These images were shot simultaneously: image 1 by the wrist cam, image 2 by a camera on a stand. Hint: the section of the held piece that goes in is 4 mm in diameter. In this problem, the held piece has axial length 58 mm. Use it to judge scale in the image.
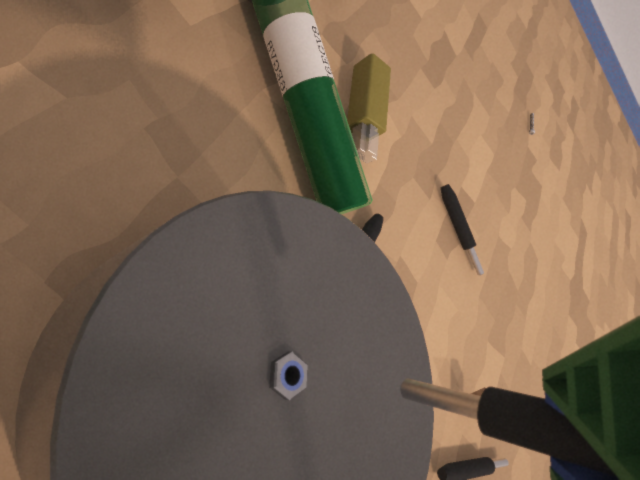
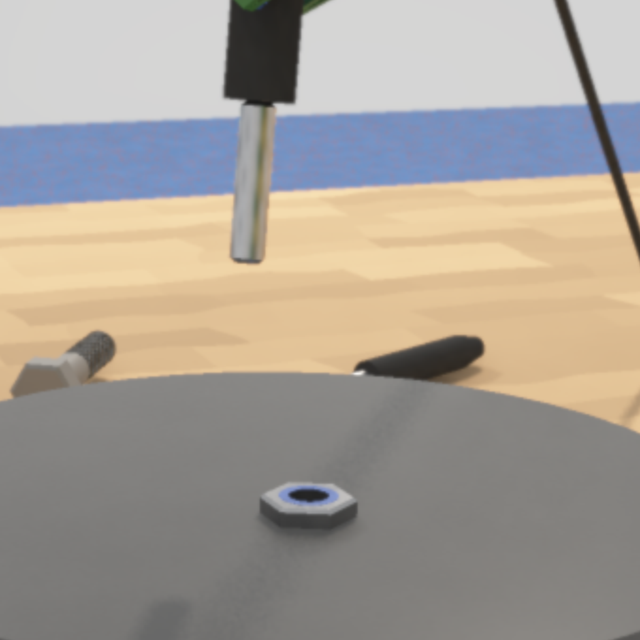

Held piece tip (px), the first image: (404,387)
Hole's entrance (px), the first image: (292,375)
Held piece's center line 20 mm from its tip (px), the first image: (500,413)
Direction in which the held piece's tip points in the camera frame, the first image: [-0.66, 0.04, 0.75]
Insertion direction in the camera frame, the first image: [-0.64, 0.21, 0.74]
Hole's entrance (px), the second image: (308,495)
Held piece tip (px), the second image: (246,263)
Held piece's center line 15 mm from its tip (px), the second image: (256,128)
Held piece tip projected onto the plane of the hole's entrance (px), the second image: (243,474)
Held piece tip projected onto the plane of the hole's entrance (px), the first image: (325,383)
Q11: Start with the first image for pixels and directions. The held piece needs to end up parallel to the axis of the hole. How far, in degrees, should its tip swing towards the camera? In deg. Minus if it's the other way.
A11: -3
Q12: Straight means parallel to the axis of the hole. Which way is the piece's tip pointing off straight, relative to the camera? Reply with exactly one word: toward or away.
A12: toward
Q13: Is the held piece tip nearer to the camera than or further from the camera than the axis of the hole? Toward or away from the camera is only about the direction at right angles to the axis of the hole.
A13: Further
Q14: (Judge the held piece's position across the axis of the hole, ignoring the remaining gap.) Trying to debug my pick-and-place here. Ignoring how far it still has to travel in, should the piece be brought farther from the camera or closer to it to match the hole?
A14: Closer
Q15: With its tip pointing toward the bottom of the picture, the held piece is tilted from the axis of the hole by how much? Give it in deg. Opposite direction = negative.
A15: -10
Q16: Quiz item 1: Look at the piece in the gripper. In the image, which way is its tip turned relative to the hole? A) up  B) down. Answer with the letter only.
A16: A
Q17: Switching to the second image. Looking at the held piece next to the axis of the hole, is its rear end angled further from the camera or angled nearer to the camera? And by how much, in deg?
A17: Further, 9°
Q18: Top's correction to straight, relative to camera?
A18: 9° toward the camera.
